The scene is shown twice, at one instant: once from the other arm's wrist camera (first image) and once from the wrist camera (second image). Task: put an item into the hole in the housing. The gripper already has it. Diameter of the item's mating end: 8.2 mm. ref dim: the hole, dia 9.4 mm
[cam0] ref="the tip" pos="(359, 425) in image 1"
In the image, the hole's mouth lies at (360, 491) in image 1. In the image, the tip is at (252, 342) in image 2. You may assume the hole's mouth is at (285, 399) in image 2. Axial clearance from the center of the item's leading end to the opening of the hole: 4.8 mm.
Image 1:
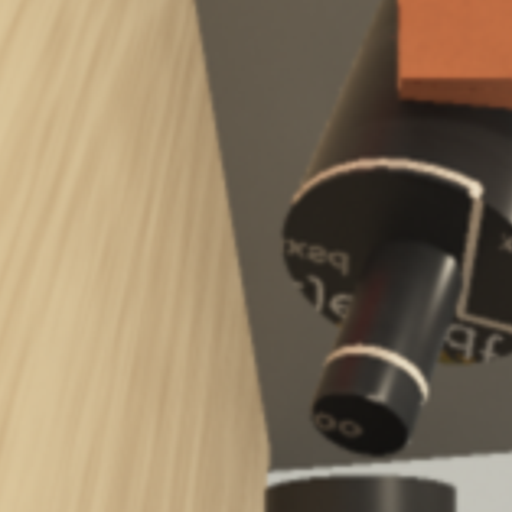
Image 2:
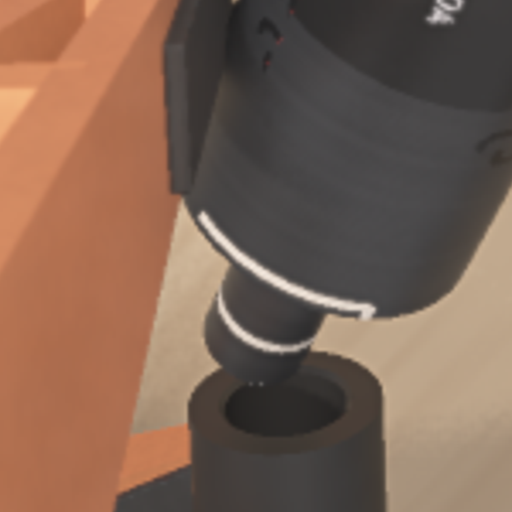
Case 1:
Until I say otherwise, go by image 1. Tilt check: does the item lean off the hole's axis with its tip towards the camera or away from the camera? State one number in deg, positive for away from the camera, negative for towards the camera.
-24
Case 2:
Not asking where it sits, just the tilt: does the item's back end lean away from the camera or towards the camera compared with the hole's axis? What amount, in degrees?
24° away
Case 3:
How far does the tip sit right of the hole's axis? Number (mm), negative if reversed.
0
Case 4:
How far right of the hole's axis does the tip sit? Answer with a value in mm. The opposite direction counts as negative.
0
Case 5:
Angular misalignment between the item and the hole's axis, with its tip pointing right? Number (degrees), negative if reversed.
-17
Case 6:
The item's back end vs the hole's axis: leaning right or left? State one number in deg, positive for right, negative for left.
17
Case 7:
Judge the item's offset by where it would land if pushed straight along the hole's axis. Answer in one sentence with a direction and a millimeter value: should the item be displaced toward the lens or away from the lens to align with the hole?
It should be displaced 2 mm away from the lens.
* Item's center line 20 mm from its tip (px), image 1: (427, 239)
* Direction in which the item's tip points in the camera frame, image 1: [-0.27, 0.77, -0.58]
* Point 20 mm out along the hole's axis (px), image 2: (274, 152)
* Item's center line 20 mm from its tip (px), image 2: (345, 152)
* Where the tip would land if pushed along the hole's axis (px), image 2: (255, 400)
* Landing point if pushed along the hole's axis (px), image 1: (359, 486)
